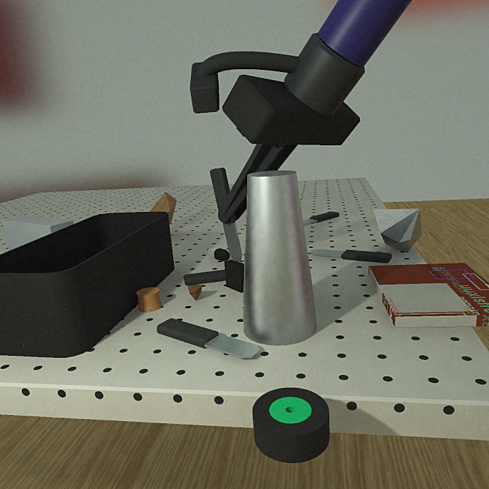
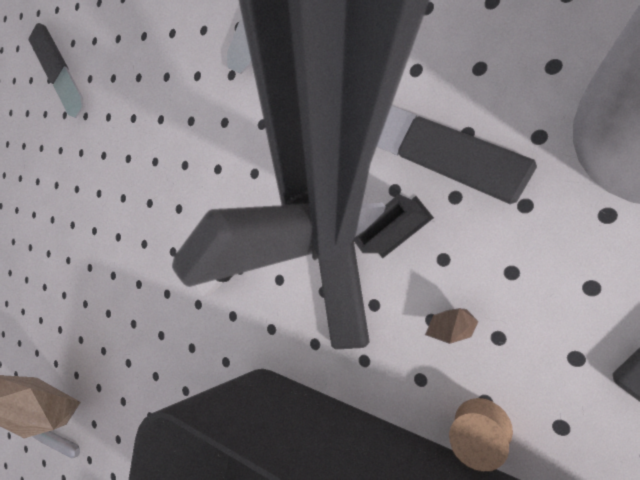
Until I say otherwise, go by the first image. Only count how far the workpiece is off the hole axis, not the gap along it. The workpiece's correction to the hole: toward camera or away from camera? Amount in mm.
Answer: Toward camera, 2.3 mm.
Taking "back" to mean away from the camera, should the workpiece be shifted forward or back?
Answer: forward
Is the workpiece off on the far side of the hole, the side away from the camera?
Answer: Yes
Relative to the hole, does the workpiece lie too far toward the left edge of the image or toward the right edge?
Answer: It lies too far toward the right edge.
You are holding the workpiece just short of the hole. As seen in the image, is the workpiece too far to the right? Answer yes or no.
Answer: Yes
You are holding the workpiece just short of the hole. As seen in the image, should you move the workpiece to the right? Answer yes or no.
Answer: No
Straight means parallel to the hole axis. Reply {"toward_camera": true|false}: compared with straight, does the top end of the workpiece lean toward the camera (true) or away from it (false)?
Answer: {"toward_camera": false}
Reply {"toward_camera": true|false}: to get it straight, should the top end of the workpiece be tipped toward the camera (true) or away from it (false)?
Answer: {"toward_camera": true}
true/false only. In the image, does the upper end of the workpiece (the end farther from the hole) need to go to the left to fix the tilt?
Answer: false
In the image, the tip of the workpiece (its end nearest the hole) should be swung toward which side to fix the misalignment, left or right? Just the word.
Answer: left
